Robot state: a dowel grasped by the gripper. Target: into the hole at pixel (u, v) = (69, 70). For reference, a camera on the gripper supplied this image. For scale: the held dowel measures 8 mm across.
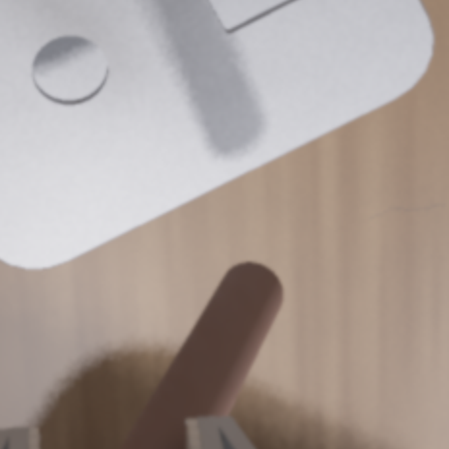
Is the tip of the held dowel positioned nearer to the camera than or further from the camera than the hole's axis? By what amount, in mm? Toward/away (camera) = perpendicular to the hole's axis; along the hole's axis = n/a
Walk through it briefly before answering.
Leading end at (252, 292), hole at (69, 70)
Gap along the axis ≈ 18.1 mm
Pushed straight in, it lands at (233, 220)
Its miss has a component of 176.9 px further from the camera
Scale that way ≈ 6.79 px/mm
Offset = 176.9 / 6.79 = 26.1 mm
So: 26.1 mm further

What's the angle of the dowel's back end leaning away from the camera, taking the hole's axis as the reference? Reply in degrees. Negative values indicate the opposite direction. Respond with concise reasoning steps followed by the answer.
Leading end at (252, 292)
30 mm back along its center line: (195, 395)
If it were straight, that would be at (290, 439)
The difference has a component of 48.0 px nearer to the camera
At about 7.72 px/mm, that's 48.0 / 7.72 = 6.2 mm
Its back end leans asin(6.2 / 30) = 12° that way, so its leading end points further from the camera
So: -12

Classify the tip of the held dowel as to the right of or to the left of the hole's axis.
Right

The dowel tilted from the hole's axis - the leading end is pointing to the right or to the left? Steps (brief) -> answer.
Leading end at (252, 292)
30 mm back along its center line: (195, 395)
If it were straight, that would be at (290, 439)
The difference has a component of 85.2 px to the left
At about 9.31 px/mm, that's 85.2 / 9.31 = 9.2 mm
Its back end leans asin(9.2 / 30) = 18° that way, so its leading end points to the right
So: Right

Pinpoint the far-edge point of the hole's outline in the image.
(76, 104)

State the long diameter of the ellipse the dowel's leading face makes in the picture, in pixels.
65

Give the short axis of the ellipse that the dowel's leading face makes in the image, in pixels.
58

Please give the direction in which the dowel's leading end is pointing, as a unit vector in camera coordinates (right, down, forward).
[0.30, -0.21, 0.93]

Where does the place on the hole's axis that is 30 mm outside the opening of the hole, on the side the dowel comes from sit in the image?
(79, 178)
